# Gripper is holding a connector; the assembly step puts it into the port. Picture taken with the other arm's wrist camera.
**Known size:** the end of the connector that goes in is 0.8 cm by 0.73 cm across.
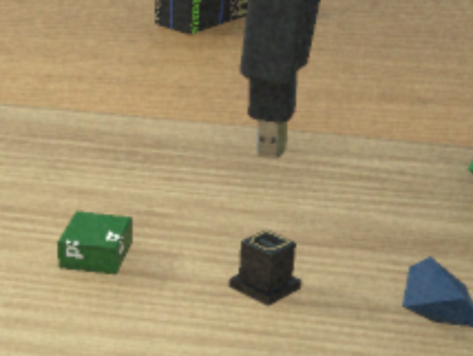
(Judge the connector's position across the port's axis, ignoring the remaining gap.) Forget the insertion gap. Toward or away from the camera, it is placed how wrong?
Too far away from the camera

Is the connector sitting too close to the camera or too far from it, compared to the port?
Too far

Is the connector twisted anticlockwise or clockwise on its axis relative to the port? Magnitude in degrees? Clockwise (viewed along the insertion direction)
Hard to tell from this view: probably between 2° clockwise and 36° anticlockwise. I'd look again from closer, or from another side.

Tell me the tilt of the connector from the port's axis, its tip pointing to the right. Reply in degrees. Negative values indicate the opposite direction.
2
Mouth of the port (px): (268, 241)
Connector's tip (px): (270, 152)
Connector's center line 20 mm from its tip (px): (272, 86)
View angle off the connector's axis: 64°
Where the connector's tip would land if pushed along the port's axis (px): (264, 228)
